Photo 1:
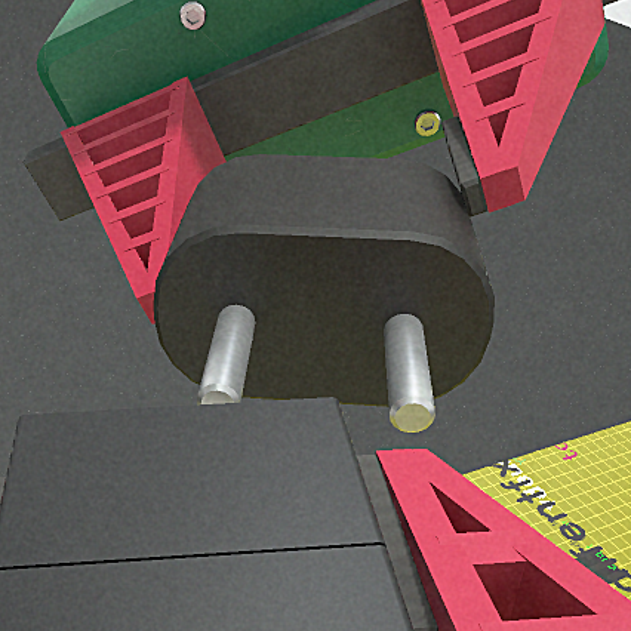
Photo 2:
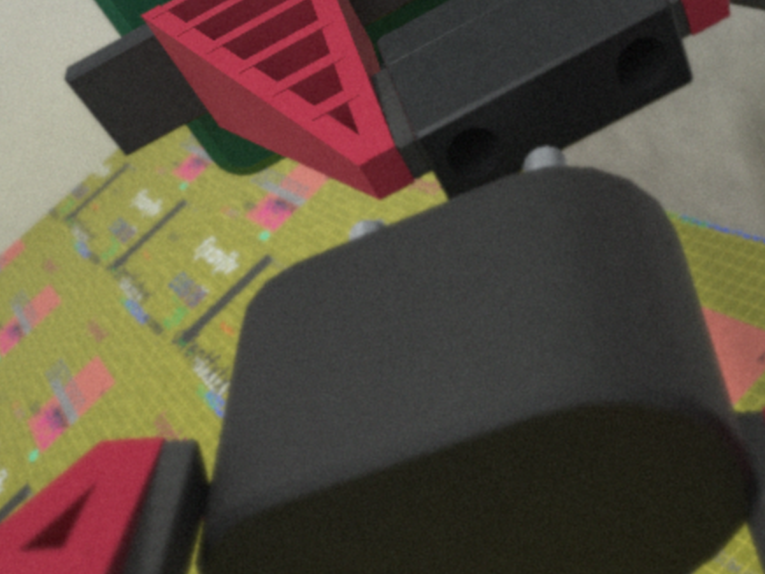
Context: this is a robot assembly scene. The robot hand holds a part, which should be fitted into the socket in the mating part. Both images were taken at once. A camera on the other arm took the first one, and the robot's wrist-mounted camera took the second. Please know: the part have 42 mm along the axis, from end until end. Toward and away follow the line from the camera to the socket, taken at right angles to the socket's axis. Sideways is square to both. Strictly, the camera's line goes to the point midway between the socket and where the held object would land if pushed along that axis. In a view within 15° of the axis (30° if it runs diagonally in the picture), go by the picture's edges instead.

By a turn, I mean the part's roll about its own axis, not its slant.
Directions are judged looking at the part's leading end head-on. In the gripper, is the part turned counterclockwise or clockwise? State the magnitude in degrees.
Clockwise, 23 degrees

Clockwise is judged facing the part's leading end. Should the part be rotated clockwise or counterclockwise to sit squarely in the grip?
Counterclockwise

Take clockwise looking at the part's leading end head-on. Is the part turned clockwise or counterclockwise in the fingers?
Clockwise

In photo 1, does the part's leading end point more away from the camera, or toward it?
Toward

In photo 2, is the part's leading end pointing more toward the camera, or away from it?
Away

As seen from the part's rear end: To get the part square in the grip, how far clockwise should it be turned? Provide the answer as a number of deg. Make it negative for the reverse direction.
23
